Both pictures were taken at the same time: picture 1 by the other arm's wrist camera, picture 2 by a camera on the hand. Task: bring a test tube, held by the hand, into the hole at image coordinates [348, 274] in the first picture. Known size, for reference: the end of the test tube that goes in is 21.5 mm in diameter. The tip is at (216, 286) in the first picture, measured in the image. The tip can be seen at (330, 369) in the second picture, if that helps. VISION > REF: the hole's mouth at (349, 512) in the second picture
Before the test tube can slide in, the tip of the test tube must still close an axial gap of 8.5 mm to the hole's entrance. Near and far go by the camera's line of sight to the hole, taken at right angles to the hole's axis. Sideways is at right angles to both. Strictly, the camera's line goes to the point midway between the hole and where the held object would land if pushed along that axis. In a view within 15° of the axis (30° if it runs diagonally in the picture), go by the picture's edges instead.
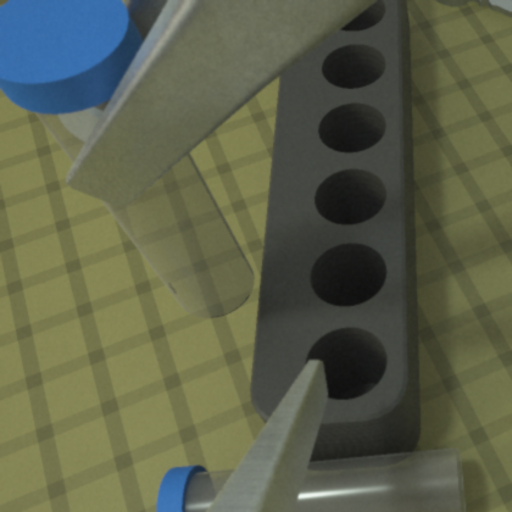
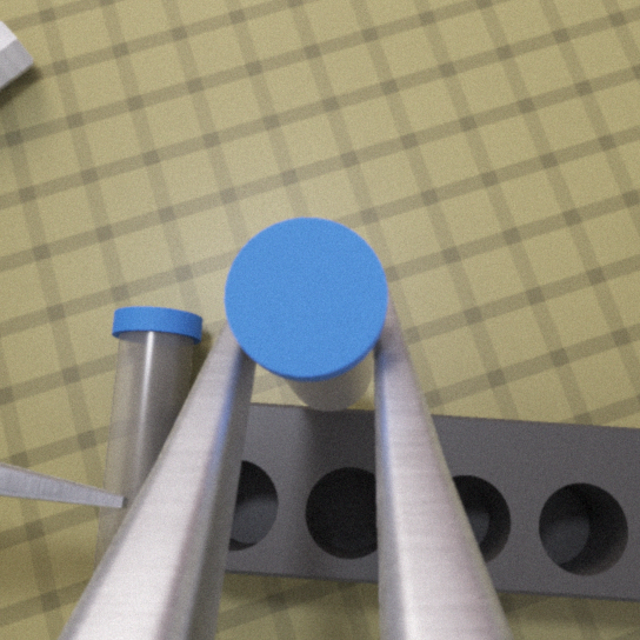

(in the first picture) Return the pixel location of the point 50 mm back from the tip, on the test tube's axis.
(135, 159)
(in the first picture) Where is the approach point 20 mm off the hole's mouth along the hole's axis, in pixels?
(334, 231)
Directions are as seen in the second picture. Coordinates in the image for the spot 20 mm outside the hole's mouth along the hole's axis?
(349, 514)
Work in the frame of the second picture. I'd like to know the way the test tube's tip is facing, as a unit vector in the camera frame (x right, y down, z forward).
[0.01, 0.24, 0.97]
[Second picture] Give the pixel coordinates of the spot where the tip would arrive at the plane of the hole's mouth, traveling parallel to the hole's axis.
(331, 374)
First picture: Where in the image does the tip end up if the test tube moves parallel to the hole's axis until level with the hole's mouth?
(227, 303)
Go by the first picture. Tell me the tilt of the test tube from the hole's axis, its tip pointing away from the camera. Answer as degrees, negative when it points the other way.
+1
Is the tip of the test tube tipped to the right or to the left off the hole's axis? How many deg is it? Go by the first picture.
0°
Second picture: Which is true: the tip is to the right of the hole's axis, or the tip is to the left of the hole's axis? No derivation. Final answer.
Left
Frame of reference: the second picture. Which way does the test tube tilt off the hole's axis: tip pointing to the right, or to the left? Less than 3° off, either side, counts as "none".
none
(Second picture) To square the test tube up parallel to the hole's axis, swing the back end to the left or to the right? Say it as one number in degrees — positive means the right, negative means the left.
+1
